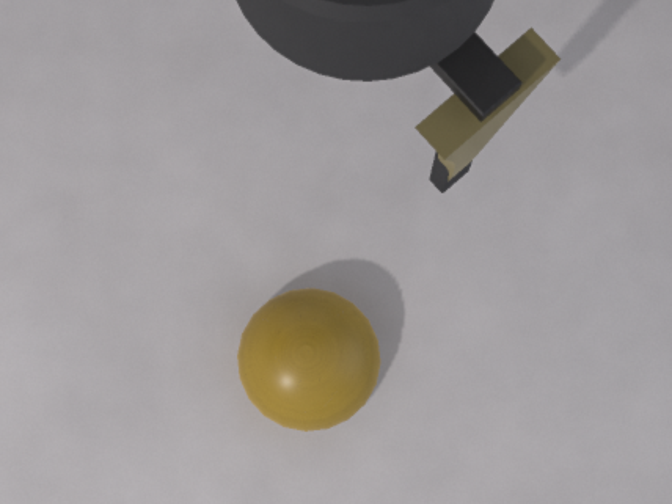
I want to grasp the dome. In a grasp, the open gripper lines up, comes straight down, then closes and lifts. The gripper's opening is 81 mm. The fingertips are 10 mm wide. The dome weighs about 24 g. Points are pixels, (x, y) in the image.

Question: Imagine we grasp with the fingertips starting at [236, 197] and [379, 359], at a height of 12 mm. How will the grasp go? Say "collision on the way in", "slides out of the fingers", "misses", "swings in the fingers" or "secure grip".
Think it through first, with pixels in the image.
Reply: Way in: a finger hits the dome at [368, 371].
Answer: collision on the way in
